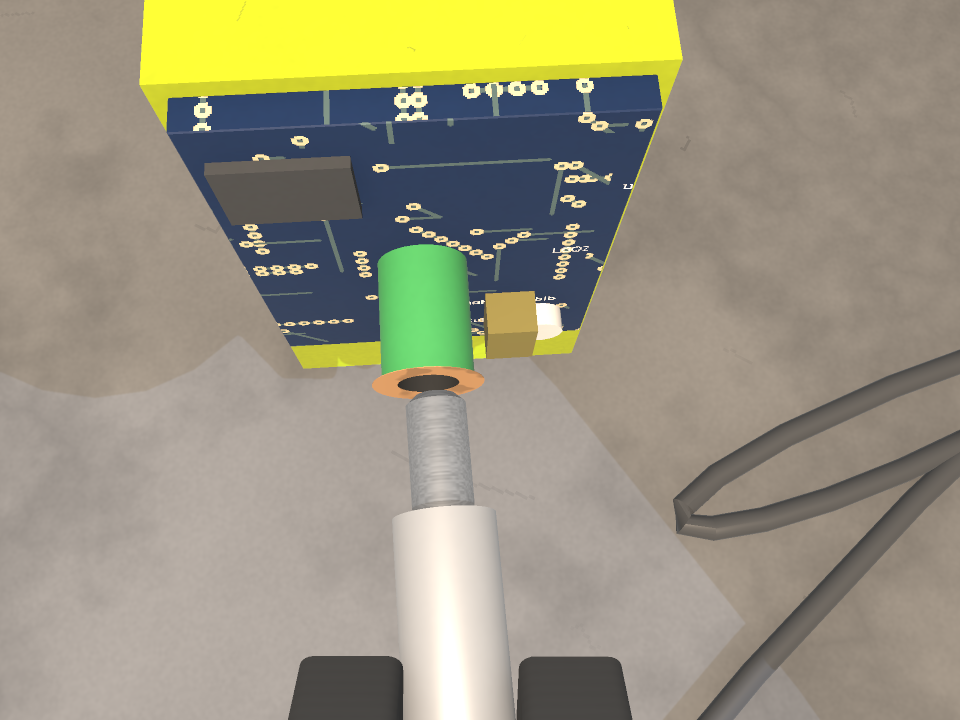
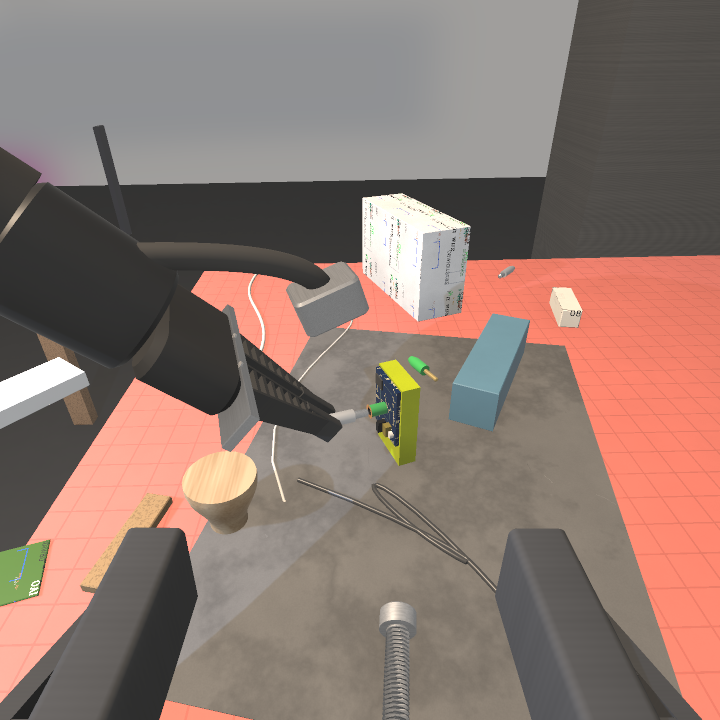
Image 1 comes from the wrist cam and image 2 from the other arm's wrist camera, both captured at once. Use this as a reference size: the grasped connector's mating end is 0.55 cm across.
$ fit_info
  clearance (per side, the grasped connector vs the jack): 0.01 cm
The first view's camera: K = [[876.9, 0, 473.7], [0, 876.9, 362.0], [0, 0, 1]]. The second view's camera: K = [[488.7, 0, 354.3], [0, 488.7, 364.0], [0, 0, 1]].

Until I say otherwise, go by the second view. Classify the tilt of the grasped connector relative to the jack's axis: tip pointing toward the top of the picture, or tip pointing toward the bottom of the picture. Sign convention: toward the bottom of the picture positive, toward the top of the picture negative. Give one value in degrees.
1
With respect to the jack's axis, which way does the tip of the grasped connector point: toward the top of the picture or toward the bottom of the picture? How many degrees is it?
1° down
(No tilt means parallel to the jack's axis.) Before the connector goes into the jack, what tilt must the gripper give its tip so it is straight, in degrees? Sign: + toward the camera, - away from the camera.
+3°
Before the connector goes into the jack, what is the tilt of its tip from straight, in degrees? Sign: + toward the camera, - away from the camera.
-3°
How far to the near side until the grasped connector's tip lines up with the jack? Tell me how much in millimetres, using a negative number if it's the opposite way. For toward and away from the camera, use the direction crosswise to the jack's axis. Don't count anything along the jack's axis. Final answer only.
-1
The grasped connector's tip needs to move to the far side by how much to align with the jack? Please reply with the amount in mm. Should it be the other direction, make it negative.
1
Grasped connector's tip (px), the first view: (435,396)
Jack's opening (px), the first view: (428,383)
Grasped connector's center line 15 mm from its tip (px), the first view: (447,562)
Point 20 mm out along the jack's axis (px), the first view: (440,608)
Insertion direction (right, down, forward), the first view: [-0.07, -0.95, 0.30]
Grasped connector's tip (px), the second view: (367,412)
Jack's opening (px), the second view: (369,411)
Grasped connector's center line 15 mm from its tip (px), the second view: (347,416)
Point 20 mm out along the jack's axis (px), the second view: (342,418)
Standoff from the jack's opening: 1 mm
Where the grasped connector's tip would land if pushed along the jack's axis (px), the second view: (369,411)
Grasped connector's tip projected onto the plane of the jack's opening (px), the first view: (434,382)
